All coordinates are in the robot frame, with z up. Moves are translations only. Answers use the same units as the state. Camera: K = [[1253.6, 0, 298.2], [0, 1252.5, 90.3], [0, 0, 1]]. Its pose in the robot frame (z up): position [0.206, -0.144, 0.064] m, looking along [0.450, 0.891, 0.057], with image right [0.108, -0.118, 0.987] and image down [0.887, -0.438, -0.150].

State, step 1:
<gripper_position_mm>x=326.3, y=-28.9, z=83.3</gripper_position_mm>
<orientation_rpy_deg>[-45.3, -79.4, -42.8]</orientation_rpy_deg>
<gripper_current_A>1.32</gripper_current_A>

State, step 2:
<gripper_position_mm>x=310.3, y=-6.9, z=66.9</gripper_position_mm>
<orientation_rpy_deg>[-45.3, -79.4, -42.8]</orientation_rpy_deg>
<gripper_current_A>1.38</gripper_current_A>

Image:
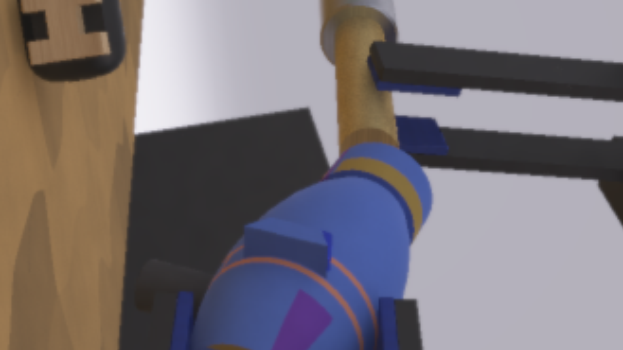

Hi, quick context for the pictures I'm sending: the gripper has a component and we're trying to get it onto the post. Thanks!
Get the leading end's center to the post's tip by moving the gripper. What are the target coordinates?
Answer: x=318.4, y=19.0, z=68.6
